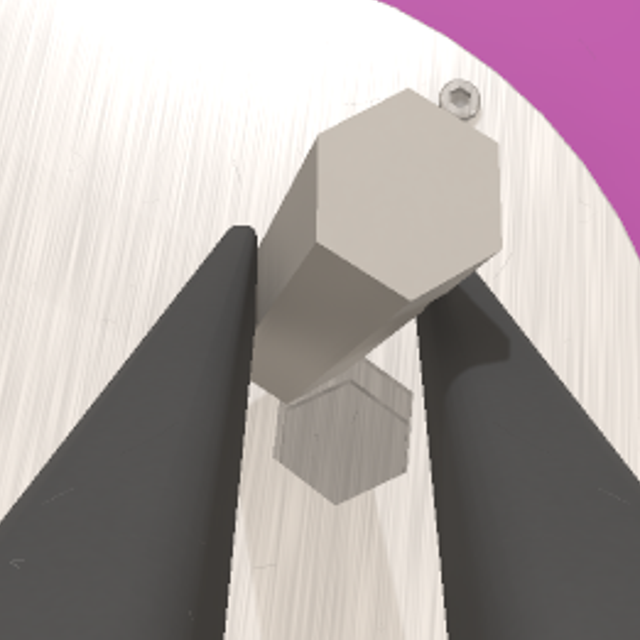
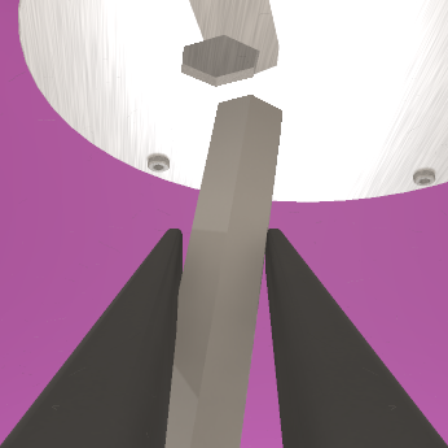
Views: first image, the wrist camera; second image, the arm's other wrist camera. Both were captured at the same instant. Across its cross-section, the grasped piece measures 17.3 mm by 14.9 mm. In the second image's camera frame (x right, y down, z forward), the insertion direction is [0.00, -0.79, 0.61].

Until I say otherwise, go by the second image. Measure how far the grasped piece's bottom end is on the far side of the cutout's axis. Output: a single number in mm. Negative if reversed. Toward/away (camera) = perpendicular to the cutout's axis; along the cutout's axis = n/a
9
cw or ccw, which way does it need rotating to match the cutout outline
cw
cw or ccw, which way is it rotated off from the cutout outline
ccw
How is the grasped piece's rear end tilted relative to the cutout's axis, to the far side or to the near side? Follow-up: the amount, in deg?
7 degrees to the near side
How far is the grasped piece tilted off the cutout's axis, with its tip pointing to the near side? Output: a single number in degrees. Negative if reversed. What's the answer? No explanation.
-7
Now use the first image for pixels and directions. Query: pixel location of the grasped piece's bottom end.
x=288, y=333
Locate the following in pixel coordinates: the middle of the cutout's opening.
x=343, y=424
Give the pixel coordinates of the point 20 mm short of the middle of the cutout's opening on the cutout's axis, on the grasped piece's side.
x=344, y=386
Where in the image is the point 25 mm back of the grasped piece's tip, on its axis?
x=315, y=301
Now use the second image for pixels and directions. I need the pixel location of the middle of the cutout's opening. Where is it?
x=219, y=62
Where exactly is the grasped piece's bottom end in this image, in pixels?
x=249, y=118
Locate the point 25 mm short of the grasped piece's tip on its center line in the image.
x=234, y=208
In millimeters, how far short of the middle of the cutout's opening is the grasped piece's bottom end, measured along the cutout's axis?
10 mm
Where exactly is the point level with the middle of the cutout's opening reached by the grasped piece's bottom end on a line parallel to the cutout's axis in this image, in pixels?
x=249, y=85
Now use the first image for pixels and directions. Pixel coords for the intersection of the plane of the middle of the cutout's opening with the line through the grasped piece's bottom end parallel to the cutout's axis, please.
x=290, y=353
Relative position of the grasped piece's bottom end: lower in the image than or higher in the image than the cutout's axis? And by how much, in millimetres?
9 mm higher
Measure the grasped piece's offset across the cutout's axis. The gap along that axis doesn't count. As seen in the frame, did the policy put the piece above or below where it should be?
Above
